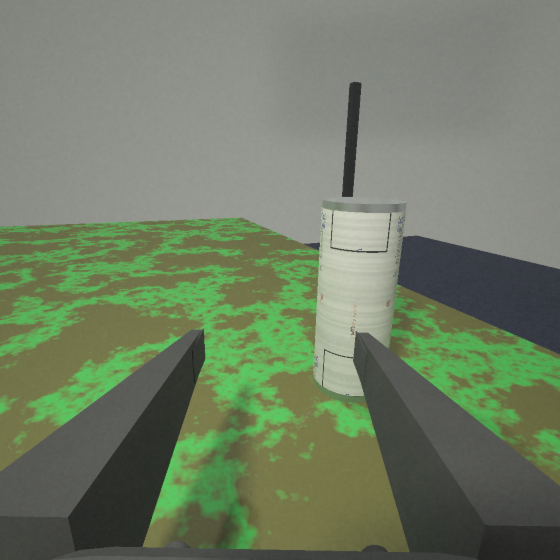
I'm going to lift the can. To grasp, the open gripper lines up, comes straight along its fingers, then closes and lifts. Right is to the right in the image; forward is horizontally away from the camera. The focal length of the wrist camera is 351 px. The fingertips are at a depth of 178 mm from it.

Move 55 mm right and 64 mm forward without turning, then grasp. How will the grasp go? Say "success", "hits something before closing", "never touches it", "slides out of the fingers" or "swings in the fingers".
success

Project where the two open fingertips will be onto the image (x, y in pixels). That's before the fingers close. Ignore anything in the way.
[303, 300] and [415, 302]

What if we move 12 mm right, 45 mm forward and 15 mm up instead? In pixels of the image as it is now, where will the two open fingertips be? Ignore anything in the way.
[237, 288] and [360, 290]

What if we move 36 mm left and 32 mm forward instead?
[155, 317] and [282, 319]

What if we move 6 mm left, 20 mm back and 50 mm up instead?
[174, 256] and [359, 259]

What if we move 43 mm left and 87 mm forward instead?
[171, 287] and [273, 289]

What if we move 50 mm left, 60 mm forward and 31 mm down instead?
[152, 342] and [261, 344]

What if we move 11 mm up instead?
[203, 324] and [356, 327]

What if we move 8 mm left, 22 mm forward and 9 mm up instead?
[198, 310] and [333, 313]

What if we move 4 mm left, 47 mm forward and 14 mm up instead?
[212, 287] and [334, 289]
